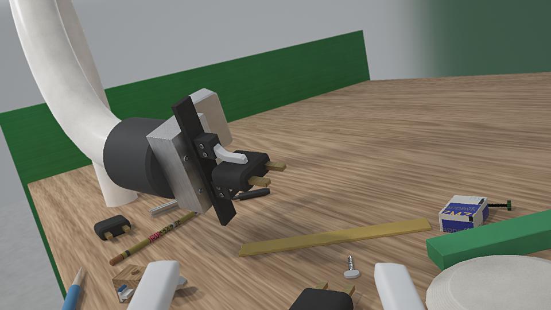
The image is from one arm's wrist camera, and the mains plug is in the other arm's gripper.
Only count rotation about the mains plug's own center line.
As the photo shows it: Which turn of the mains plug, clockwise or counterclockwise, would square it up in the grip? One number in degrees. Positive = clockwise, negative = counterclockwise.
-5
